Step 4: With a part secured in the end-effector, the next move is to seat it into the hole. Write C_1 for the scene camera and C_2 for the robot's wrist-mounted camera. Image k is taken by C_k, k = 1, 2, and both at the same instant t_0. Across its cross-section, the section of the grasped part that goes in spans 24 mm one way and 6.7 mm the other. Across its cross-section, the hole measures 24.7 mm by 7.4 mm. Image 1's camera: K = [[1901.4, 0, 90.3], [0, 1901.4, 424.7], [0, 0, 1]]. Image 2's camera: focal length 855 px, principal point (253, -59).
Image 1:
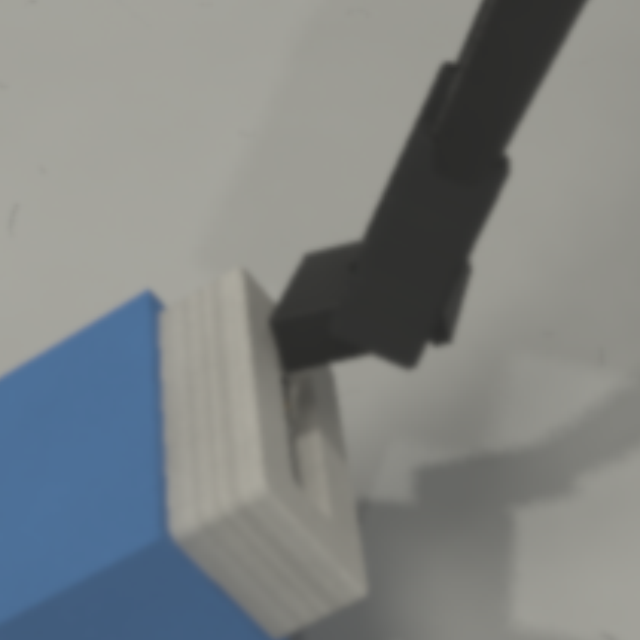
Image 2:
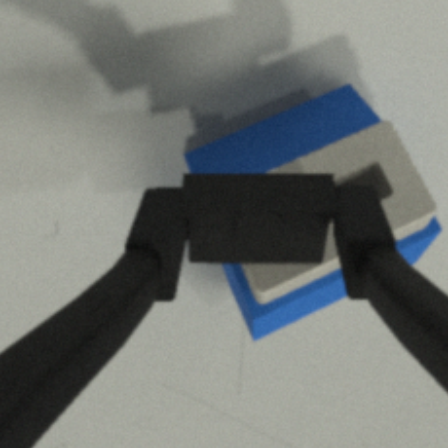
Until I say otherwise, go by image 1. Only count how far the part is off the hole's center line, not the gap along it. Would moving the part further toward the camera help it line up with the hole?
Yes
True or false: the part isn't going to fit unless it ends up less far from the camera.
True
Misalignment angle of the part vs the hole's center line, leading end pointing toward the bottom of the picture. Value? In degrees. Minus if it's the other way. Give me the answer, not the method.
-16
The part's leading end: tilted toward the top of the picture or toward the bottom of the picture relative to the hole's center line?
up
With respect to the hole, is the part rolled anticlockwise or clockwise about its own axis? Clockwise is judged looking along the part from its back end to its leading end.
clockwise
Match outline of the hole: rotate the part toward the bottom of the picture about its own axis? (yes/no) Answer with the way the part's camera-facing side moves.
yes
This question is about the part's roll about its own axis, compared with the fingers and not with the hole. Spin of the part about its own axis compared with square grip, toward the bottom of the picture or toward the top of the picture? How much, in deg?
0°
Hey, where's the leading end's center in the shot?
(294, 311)
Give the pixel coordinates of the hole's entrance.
(302, 422)
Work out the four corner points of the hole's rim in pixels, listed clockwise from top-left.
(274, 329), (310, 370), (332, 523), (292, 480)
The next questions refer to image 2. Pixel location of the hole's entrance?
(327, 202)
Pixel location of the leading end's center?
(255, 246)
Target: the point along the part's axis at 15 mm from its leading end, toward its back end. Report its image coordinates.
(258, 202)
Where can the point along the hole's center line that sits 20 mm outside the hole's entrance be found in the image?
(336, 171)
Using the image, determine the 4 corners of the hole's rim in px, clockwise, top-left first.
(259, 211), (376, 158), (395, 193), (275, 249)
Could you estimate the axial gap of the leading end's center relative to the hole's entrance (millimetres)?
1.9 mm
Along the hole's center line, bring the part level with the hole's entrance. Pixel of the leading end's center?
(255, 248)
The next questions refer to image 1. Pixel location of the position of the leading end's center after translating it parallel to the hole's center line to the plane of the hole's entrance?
(279, 319)
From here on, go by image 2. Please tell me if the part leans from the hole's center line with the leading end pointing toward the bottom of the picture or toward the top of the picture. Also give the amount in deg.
down, 16°
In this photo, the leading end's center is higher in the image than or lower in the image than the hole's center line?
lower
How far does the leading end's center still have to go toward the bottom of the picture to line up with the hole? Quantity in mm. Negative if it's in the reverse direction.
-8.3
